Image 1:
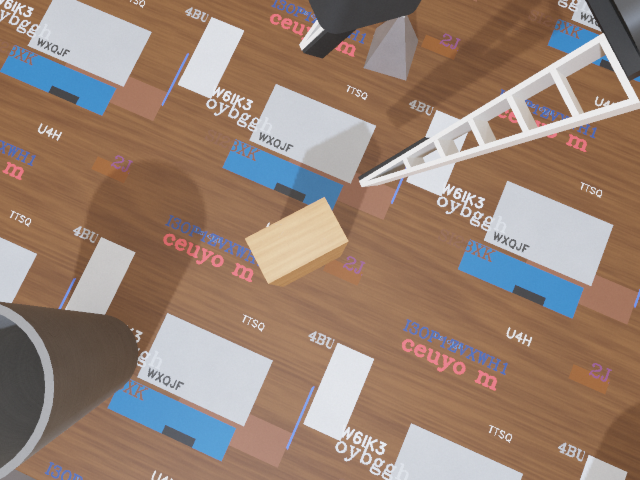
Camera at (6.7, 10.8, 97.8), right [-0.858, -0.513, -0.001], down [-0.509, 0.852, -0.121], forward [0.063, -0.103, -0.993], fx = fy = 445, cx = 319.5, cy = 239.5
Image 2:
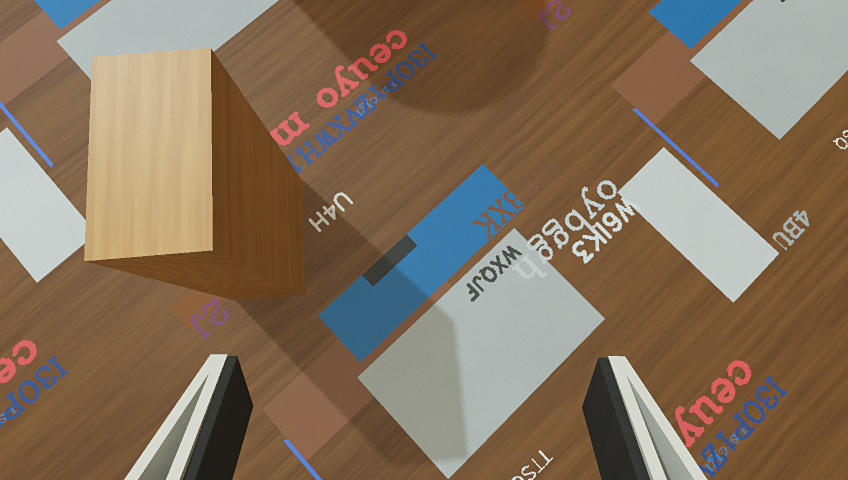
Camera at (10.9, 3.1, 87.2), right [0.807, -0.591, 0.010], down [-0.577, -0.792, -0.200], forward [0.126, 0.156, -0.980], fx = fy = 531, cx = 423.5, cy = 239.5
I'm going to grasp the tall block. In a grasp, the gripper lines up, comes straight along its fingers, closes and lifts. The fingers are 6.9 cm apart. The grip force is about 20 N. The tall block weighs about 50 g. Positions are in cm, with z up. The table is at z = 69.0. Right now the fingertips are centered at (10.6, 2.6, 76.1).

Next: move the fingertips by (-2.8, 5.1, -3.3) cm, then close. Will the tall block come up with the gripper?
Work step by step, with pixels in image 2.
Open fingertips: (94, 279) and (349, 280)
Their height above the table: 3.8 cm
Way in: clear.
The fingers overlap it by 0.9 cm from their tips.
Width at the pads: 2.3 cm
Once gripped, the pads press on it head-on.
Weight: about 50 g
Center of mass: (226, 206)
The pads can hold that.
Answer: Yes.

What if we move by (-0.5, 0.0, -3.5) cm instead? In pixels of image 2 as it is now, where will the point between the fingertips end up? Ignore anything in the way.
(402, 385)

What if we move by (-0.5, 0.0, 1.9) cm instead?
(392, 407)

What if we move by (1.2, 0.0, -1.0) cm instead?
(461, 346)

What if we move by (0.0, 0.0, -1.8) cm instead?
(418, 376)

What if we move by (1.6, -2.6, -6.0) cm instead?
(509, 409)

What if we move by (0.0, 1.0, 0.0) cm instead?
(389, 341)
